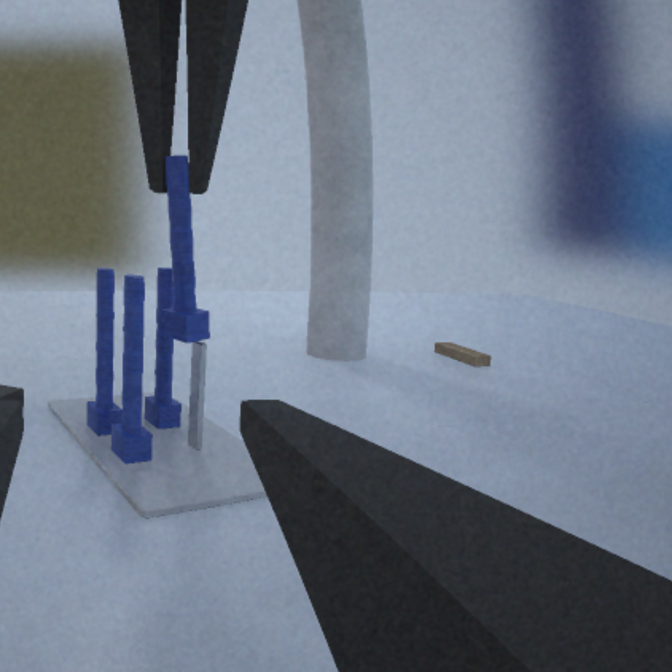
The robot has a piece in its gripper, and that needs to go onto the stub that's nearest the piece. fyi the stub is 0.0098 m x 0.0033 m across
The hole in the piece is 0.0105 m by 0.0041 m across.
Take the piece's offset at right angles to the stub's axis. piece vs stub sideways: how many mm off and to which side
6.1 mm, left
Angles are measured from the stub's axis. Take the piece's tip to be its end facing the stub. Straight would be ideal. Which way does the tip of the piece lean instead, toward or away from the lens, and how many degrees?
Away from the lens, 4°
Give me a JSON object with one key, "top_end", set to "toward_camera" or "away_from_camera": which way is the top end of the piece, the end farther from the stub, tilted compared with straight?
{"top_end": "toward_camera"}
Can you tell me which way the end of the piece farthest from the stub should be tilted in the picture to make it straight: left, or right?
Right
